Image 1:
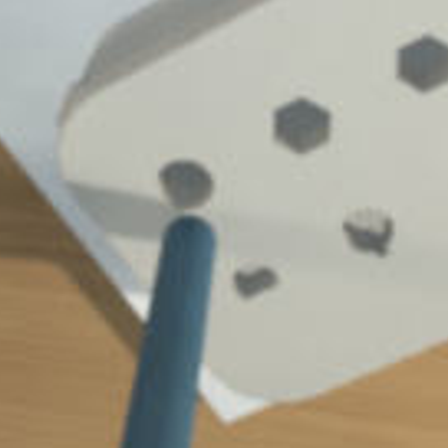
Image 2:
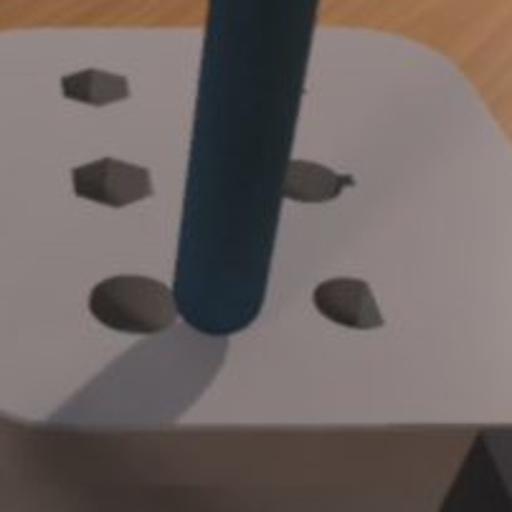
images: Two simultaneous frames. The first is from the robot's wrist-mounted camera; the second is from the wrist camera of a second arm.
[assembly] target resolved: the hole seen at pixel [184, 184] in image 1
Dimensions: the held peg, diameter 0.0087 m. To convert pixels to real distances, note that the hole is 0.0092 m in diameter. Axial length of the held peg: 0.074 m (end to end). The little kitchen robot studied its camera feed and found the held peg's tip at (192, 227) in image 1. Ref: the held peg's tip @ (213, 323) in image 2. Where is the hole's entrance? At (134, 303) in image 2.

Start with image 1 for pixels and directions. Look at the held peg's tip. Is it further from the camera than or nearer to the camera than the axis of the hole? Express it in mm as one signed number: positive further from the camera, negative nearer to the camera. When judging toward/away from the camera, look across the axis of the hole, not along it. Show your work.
Image 1: leading end at (192, 227), hole at (184, 184)
Image 2: leading end at (213, 323), hole at (134, 303)
Let g be the gap along the axis, d the offset away from image 1's camera, and s the offset to the right in image 1
s ≈ 2.3 mm
In image 1 it looks 6.6 mm out along the axis: 0.51 g + 0.86 d - 0.01 s = 6.6
In image 2 it looks -1.1 mm out along the axis: 0.76 g - 0.33 d + 0.56 s = -1.1
Solving: g = 0.2 mm, d = 7.6 mm
Answer: +7.6
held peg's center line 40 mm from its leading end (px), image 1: (165, 388)
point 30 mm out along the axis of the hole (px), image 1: (164, 294)
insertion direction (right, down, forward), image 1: [0.01, -0.51, 0.86]
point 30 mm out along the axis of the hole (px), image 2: (161, 34)
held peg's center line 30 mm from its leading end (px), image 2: (255, 51)
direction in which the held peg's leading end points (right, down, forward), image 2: [0.01, 0.81, 0.58]
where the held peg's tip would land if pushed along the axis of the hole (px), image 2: (213, 325)
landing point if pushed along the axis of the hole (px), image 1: (192, 227)
